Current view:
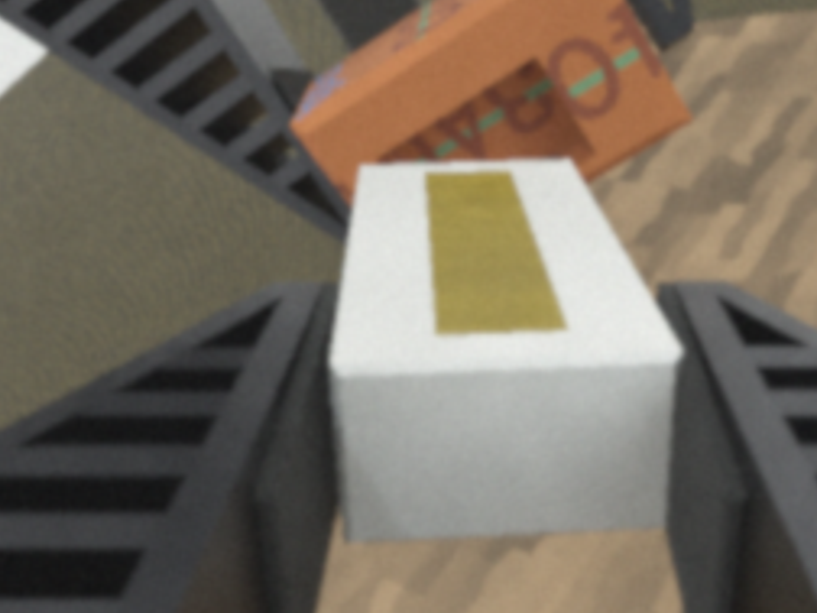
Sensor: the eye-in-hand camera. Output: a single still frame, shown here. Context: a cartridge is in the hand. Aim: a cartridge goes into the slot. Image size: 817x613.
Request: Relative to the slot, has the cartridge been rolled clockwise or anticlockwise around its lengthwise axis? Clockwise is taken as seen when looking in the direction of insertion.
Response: Clockwise
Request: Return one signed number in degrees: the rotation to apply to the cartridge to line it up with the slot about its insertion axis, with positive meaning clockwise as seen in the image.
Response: -33
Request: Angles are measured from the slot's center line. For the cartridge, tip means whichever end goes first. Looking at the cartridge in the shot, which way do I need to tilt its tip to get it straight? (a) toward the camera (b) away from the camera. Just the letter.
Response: a
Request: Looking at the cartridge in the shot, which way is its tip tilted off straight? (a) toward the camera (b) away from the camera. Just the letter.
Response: b
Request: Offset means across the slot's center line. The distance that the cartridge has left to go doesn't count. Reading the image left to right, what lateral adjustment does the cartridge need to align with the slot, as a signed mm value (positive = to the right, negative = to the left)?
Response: +2.7 mm
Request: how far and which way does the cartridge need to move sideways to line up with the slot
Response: 2.7 mm right
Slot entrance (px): (486, 156)
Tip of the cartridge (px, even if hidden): (466, 221)
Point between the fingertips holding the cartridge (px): (498, 365)
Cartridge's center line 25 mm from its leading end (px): (479, 292)
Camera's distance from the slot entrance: 15.8 cm
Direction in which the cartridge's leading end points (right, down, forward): [-0.07, -0.38, 0.92]
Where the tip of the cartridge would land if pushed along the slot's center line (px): (468, 155)
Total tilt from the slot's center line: 7°
